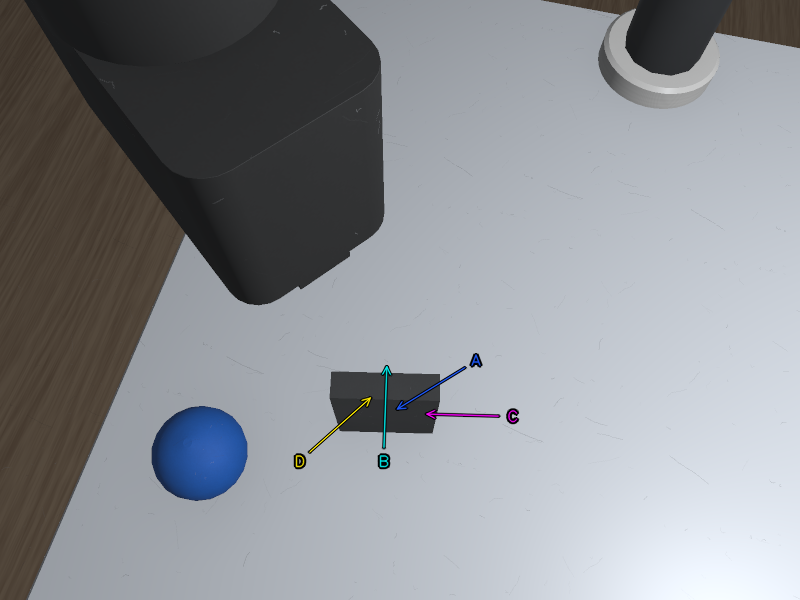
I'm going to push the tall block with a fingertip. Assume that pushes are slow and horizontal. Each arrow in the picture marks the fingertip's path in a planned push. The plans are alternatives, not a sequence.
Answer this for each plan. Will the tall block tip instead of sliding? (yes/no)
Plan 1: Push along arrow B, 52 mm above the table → yes
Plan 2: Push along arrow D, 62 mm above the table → yes
